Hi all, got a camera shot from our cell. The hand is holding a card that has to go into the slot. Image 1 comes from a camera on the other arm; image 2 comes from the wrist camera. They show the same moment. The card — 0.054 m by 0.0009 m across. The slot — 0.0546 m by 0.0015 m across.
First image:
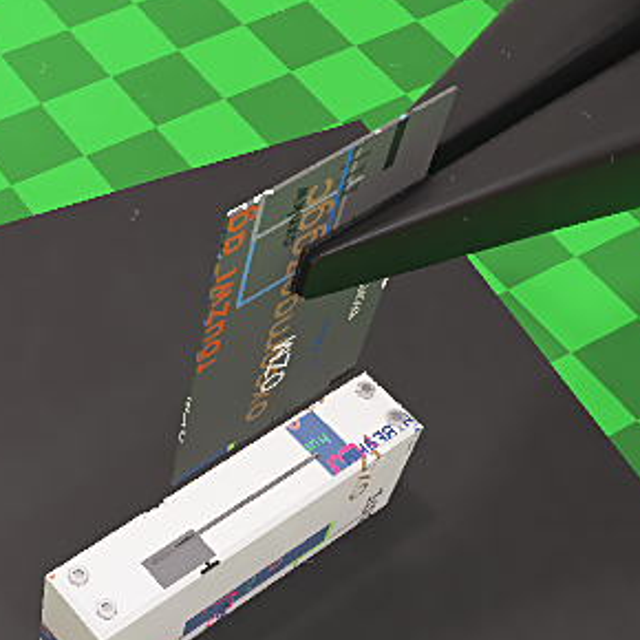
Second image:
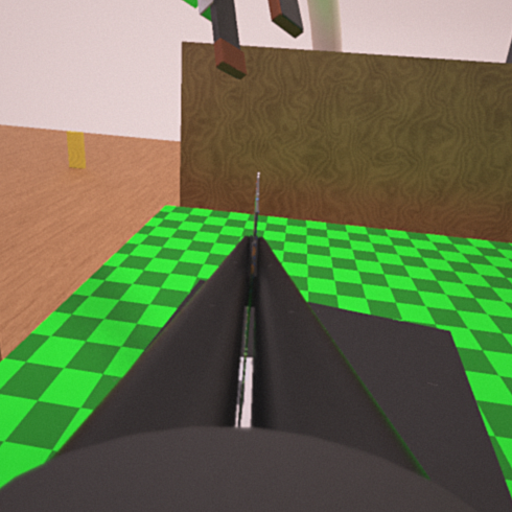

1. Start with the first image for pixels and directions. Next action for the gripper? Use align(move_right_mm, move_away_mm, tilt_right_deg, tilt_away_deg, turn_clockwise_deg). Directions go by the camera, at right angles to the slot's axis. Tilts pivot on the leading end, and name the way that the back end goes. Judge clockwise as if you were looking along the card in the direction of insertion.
align(-0.1, -0.2, 0, 1, 0)

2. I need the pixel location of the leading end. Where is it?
(263, 426)

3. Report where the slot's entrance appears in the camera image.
(238, 506)

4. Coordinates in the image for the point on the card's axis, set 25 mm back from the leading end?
(283, 359)

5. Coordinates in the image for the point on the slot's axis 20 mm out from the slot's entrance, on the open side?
(252, 462)

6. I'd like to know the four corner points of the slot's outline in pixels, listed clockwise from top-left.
(153, 559), (315, 452), (319, 456), (157, 563)

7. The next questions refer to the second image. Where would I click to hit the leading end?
(243, 369)

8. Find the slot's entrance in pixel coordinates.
(239, 427)

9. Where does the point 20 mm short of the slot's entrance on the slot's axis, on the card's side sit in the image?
(241, 394)

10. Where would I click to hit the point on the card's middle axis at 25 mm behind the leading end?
(247, 322)

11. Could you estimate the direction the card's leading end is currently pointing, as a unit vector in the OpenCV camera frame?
[-0.07, 0.95, 0.30]

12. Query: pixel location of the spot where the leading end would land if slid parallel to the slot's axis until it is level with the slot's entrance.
(239, 427)

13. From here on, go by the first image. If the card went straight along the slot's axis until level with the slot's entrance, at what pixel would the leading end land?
(239, 506)

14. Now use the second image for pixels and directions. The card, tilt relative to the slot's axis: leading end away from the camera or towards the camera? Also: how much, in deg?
0.7 degrees towards

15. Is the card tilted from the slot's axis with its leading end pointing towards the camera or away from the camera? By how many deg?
0.7 degrees towards
